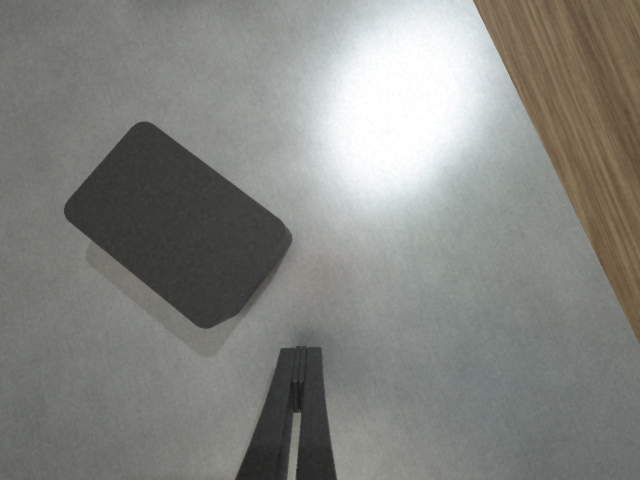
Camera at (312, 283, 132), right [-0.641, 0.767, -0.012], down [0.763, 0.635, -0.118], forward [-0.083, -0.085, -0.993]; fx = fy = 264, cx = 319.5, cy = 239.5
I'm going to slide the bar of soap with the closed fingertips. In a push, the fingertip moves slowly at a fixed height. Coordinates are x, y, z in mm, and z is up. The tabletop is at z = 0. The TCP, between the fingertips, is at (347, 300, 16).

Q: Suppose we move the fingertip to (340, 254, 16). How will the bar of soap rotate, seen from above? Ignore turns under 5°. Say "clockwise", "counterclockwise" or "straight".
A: straight

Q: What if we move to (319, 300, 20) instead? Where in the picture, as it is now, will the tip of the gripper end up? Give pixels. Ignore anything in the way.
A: (345, 309)

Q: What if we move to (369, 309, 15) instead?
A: (284, 416)

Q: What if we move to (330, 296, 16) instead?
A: (321, 322)
